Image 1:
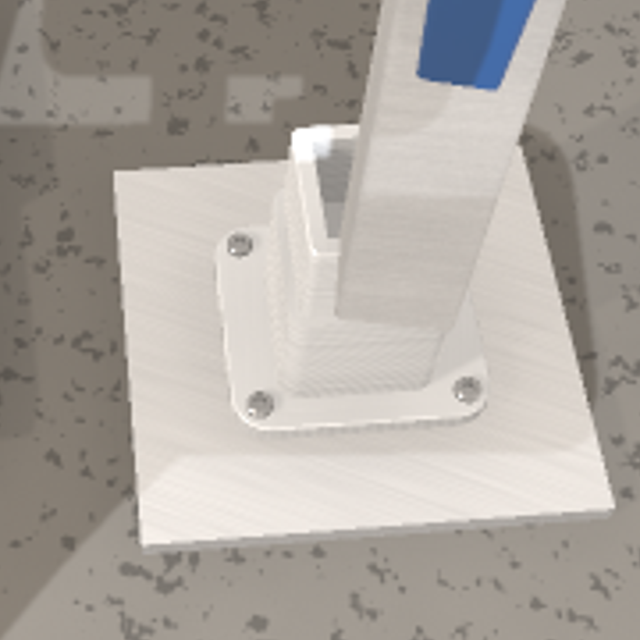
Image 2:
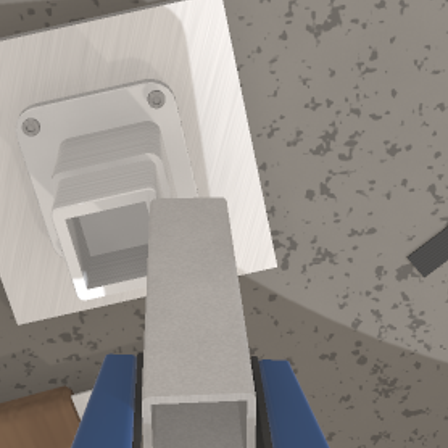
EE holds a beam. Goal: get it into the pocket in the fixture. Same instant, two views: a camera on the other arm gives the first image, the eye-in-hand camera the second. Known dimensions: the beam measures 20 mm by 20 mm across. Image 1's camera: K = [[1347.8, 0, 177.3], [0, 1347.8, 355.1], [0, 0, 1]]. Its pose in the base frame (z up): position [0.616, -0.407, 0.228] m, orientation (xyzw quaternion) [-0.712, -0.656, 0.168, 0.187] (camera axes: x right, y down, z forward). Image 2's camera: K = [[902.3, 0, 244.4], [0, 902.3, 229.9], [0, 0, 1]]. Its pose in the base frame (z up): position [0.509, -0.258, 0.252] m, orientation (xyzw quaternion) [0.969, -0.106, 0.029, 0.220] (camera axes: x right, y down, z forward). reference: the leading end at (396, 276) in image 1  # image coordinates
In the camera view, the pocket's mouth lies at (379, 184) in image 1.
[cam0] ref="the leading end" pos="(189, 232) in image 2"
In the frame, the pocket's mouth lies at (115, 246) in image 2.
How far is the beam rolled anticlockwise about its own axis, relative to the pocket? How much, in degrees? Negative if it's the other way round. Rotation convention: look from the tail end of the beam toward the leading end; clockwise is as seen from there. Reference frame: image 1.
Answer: -12
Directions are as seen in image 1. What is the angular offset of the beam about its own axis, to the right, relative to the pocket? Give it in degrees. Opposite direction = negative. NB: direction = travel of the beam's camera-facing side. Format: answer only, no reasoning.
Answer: -12
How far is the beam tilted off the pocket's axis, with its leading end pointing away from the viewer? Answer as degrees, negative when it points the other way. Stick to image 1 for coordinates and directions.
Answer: -1
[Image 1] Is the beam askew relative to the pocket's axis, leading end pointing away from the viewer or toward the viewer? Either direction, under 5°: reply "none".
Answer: none
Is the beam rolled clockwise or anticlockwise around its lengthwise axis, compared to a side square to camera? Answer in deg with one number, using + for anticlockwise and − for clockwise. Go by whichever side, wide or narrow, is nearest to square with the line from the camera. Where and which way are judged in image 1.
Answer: +10
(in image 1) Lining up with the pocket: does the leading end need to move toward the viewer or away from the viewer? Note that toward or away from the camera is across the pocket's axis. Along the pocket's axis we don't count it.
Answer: Away
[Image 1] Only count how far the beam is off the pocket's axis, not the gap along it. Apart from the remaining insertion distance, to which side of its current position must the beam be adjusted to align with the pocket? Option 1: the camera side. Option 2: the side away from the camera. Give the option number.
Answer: 2
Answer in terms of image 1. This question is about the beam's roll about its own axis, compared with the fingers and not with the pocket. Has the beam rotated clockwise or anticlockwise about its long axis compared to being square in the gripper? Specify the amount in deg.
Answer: Anticlockwise, 5°
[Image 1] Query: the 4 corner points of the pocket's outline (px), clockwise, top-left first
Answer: (311, 140), (428, 132), (450, 230), (327, 238)
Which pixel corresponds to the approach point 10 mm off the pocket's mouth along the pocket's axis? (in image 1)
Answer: (387, 149)
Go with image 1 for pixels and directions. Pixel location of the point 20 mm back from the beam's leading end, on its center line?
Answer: (414, 204)
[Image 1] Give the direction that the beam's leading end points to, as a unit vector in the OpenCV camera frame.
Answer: [0.00, 0.51, 0.86]
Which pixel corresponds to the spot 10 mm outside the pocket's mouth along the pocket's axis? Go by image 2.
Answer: (114, 263)
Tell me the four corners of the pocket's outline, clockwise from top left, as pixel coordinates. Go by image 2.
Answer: (64, 219), (145, 201), (164, 272), (87, 289)
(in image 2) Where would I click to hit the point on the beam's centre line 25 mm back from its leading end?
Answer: (191, 277)
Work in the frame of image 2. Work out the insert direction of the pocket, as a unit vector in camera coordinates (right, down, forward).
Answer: [-0.10, -0.42, 0.90]
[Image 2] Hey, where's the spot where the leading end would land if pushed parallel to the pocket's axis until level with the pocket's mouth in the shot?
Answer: (189, 231)
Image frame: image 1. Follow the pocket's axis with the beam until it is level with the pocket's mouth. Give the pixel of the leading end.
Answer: (395, 279)
